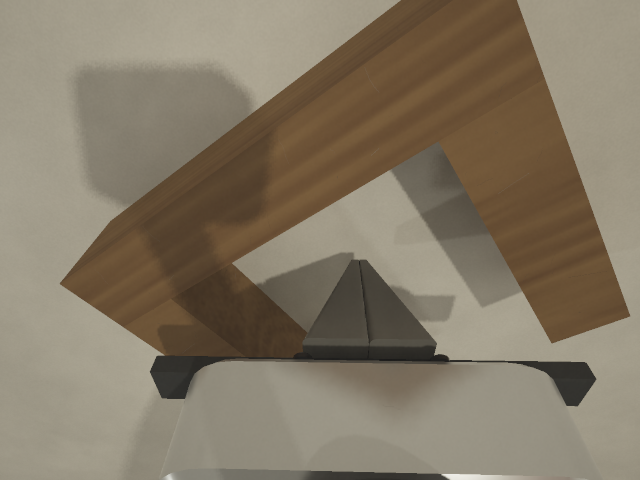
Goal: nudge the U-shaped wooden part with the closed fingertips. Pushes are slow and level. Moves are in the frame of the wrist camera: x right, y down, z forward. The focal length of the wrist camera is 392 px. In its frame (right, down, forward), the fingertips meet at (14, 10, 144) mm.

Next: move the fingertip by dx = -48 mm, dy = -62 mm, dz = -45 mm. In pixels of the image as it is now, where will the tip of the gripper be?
(186, 36)

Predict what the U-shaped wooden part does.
It slides along with almost no turn.
